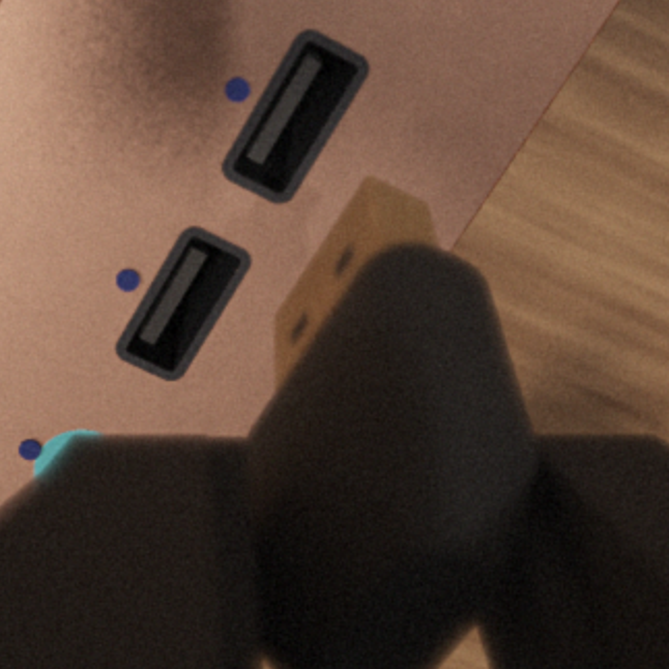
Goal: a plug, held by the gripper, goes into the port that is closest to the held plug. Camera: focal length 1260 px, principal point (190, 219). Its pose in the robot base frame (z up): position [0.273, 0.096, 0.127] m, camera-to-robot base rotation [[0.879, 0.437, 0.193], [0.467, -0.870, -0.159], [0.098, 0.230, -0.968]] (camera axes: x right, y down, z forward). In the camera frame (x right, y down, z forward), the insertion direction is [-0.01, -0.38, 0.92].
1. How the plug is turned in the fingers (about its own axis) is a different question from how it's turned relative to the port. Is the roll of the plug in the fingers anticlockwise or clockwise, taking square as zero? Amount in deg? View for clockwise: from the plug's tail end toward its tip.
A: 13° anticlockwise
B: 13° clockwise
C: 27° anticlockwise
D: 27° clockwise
D
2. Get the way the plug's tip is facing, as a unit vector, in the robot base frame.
[0.01, 0.30, -0.95]
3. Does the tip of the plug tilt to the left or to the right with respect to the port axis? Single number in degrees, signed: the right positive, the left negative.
5
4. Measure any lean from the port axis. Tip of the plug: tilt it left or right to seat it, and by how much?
Left by 5°
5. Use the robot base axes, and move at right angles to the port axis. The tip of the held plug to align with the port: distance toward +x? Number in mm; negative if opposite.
-2.1
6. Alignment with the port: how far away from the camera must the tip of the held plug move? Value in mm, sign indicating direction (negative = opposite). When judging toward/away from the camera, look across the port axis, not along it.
-2.2
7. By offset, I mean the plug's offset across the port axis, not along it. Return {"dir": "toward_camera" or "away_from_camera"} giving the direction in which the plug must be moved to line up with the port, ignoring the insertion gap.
{"dir": "toward_camera"}
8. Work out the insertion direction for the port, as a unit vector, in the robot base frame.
[0.00, 0.18, -0.98]
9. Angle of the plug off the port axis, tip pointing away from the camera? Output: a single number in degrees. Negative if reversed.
-5
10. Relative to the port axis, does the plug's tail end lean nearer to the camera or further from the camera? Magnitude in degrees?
5° further
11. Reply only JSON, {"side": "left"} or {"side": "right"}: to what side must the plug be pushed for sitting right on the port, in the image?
{"side": "left"}
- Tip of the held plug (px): (349, 262)
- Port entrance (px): (294, 119)
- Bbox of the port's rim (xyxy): [230, 38, 360, 195]
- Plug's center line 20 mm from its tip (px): (373, 467)
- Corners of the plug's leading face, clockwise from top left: (367, 171), (430, 203), (332, 345), (272, 317)
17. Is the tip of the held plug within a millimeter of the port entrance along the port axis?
No
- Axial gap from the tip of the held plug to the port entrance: 23.7 mm
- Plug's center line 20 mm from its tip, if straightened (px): (402, 432)
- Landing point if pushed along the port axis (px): (310, 141)
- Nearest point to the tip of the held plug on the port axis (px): (328, 235)
